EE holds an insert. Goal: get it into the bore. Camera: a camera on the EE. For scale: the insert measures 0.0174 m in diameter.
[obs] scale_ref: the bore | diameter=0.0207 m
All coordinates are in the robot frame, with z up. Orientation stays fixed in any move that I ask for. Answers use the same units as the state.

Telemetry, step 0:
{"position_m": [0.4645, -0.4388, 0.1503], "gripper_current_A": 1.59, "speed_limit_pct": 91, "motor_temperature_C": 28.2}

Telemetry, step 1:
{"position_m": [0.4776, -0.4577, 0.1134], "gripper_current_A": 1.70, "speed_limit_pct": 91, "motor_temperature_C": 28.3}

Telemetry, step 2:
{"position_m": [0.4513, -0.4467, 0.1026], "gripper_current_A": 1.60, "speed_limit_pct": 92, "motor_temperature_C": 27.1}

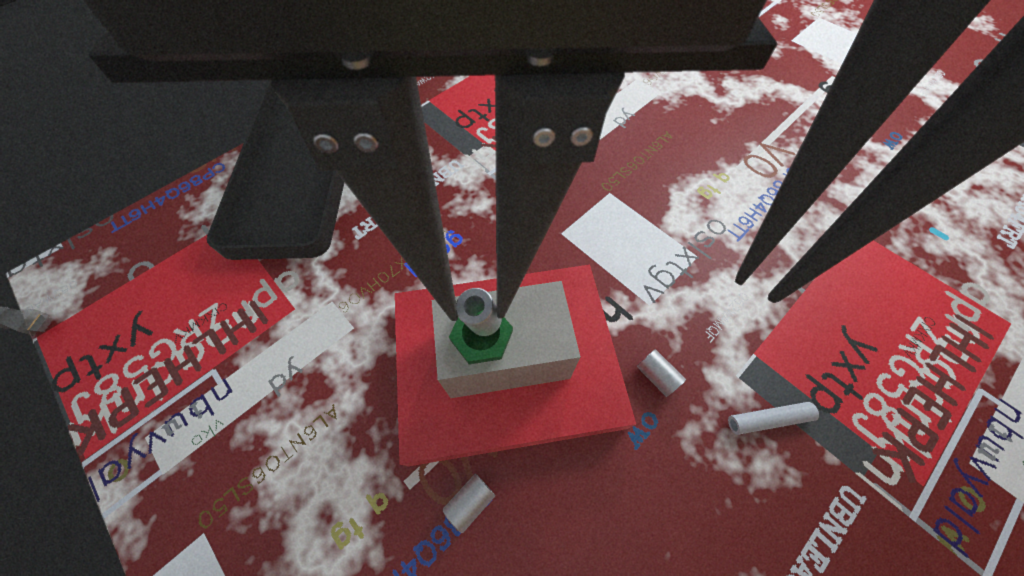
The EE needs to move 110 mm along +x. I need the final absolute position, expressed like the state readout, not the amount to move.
[0.5613, -0.4467, 0.1026]
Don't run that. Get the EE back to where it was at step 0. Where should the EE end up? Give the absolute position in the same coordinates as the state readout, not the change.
[0.4645, -0.4388, 0.1503]
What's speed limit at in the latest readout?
92%
